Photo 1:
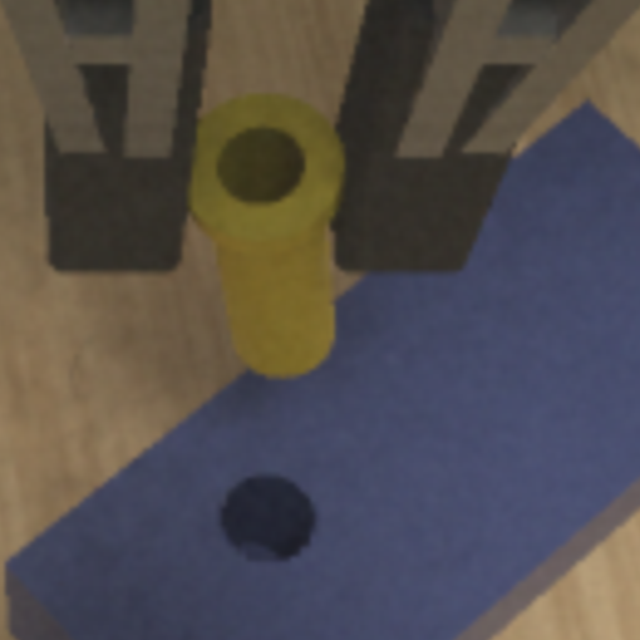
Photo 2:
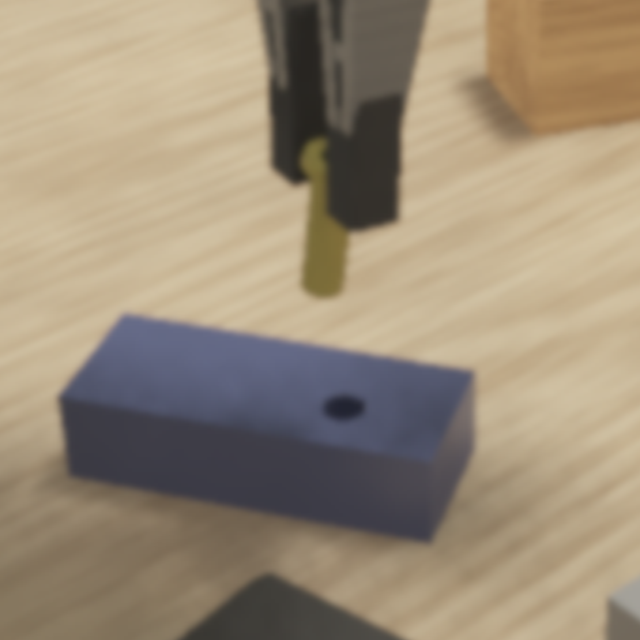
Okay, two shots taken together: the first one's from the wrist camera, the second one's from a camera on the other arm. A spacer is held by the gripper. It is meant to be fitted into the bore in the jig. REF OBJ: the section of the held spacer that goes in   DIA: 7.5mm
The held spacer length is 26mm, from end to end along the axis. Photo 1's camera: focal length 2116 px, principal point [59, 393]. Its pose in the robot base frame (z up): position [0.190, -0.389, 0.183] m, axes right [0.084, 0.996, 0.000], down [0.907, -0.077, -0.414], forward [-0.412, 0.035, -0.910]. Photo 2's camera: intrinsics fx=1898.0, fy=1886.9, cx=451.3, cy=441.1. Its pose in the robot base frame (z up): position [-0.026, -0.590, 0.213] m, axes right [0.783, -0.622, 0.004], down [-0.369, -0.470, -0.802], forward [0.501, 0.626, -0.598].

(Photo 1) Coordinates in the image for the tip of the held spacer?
[283, 329]

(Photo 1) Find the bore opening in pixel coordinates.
[268, 516]

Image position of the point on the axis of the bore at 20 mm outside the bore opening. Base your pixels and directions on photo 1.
[292, 419]

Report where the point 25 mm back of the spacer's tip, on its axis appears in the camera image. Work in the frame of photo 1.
[261, 172]

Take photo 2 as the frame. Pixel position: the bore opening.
[343, 406]

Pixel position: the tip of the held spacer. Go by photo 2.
[322, 285]

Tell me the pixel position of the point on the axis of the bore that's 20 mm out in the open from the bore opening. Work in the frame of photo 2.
[340, 311]

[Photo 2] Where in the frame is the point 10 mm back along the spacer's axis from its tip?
[327, 237]

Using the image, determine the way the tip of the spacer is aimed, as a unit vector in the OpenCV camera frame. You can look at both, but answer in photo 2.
[-0.13, 0.73, 0.67]

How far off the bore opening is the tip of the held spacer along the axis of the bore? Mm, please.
27.2 mm

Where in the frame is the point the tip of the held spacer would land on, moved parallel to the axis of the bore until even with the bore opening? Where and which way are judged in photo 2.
[327, 417]

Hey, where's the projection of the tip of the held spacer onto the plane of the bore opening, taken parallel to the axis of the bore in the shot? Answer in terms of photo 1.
[251, 472]

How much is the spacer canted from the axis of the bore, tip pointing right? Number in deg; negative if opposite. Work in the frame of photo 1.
8

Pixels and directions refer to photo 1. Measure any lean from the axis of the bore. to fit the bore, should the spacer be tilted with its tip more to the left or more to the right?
left

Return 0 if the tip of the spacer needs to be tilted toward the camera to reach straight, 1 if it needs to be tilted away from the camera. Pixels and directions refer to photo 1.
0

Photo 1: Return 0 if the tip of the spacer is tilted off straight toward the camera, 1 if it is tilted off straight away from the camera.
1

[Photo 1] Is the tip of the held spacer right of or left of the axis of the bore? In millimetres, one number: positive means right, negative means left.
-2.2

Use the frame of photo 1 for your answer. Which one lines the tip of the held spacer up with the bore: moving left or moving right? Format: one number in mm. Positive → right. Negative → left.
2.2

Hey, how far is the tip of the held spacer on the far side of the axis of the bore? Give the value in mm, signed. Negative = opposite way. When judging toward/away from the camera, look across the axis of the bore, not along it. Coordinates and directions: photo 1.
3.5

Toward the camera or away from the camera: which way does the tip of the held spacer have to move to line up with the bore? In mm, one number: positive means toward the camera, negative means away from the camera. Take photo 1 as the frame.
3.5

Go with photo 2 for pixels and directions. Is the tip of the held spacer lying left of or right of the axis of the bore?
Left

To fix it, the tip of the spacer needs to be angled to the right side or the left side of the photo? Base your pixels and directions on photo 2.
It needs to be angled to the right side.
